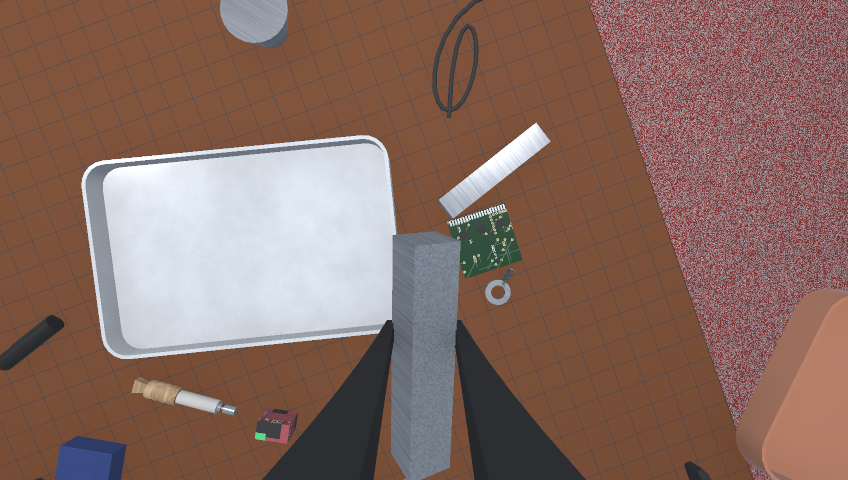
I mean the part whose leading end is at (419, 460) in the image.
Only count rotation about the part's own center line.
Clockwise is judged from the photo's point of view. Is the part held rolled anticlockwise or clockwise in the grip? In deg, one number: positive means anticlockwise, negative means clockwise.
28
